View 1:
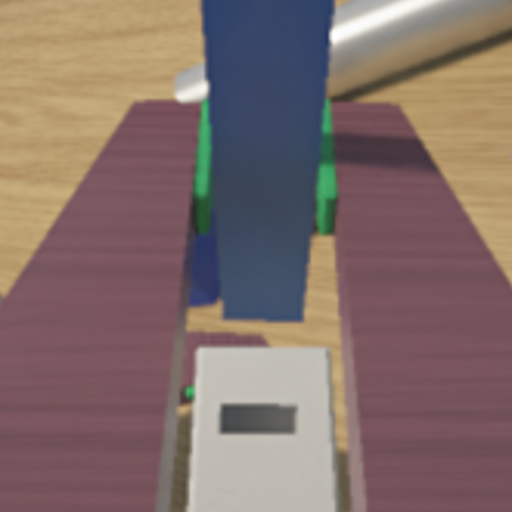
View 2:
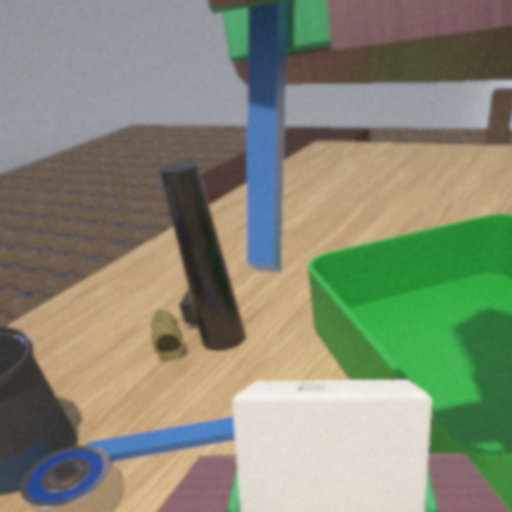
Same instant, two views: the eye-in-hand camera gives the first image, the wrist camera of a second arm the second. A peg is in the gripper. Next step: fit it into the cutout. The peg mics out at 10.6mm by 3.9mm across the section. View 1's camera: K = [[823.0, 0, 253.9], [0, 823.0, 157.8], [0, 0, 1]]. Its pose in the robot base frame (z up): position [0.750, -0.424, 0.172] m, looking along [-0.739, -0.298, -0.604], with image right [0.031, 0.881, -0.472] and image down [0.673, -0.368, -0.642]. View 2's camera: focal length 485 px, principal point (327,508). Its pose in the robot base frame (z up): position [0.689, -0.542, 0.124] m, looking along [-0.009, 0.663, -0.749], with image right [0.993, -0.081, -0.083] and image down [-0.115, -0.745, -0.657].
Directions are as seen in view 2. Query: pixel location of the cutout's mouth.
(312,387)
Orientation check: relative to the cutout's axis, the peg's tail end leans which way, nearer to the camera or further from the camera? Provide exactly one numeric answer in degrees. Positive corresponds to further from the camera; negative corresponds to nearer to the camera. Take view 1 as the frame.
-4
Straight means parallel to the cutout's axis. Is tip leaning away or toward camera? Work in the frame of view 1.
away
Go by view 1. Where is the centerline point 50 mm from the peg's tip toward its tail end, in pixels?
(267,30)
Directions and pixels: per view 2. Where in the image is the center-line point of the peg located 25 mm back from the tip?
(268,67)
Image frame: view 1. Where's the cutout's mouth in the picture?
(258,419)
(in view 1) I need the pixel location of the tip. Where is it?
(263,308)
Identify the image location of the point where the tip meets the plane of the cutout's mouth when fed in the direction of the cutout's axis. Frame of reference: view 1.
(262,373)
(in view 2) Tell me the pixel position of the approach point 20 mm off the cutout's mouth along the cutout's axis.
(310,253)
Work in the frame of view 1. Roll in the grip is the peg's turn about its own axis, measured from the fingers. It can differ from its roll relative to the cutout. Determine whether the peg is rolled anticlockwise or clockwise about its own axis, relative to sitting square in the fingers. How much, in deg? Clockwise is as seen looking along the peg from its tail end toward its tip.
0 deg
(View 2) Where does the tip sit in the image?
(265,268)
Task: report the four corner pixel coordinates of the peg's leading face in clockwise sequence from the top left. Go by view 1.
(223,294), (303,296), (303,322), (222,321)
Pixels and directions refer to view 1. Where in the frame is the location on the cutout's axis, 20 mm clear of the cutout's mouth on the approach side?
(259,350)
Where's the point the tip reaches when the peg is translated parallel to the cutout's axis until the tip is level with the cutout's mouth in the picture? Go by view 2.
(270,386)
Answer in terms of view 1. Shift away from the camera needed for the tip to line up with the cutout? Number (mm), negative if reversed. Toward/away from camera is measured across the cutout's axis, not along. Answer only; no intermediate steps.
-7
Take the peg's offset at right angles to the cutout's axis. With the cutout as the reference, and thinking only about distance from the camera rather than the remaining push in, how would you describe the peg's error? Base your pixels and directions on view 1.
Further from the camera than the target
